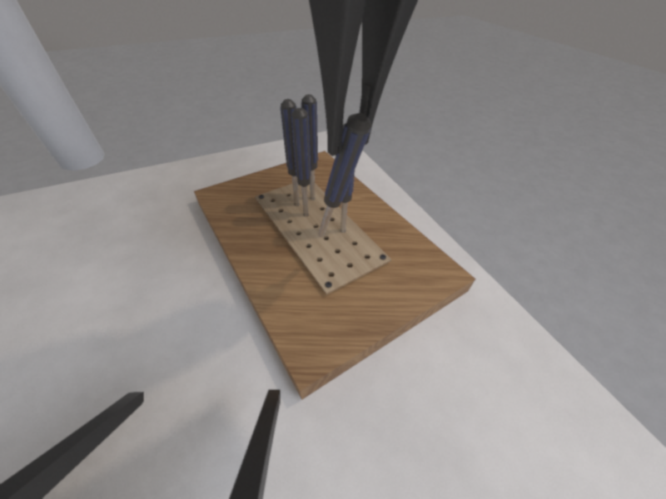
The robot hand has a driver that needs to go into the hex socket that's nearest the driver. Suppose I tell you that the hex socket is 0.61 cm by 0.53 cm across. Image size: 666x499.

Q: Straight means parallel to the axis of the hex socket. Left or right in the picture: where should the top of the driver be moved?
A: Left
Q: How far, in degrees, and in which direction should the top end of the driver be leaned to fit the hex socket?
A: 10.2° to the left
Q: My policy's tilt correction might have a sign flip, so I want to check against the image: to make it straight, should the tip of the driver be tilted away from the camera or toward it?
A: The tip should be tilted toward the camera.
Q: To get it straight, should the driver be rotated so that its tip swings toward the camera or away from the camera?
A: Toward the camera
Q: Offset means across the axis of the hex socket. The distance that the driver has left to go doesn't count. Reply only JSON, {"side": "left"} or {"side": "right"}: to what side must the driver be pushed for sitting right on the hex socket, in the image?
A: {"side": "left"}
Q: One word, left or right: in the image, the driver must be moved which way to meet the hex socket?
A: left
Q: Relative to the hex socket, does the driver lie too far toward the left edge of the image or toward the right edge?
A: It lies too far toward the right edge.
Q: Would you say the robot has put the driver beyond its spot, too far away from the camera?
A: No
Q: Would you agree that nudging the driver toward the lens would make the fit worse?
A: Yes
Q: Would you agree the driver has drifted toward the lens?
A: Yes
